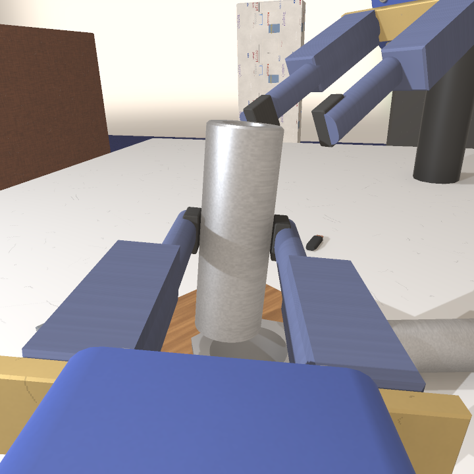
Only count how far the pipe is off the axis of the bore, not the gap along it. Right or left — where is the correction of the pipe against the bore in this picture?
Right
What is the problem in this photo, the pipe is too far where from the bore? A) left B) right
A
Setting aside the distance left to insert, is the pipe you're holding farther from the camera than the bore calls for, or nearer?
Farther
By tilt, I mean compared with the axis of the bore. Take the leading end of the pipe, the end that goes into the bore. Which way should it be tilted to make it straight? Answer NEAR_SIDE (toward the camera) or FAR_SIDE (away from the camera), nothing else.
FAR_SIDE
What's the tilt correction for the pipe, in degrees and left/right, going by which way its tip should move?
6° right
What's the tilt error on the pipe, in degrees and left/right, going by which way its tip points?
6° left
